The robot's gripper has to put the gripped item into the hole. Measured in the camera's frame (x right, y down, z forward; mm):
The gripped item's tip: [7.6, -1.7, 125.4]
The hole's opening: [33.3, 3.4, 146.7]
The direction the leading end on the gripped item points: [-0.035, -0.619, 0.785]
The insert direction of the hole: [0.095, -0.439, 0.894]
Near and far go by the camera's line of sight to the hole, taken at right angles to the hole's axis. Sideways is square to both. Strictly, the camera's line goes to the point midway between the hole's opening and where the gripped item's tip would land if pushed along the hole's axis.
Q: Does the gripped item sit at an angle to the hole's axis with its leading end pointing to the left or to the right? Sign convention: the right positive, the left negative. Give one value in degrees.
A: -5

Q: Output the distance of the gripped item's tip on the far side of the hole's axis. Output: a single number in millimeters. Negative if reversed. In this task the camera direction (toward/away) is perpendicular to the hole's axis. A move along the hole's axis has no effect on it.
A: -17

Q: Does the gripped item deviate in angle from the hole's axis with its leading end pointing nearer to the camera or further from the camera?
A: Nearer

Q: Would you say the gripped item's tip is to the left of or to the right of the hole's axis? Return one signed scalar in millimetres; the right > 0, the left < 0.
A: -22
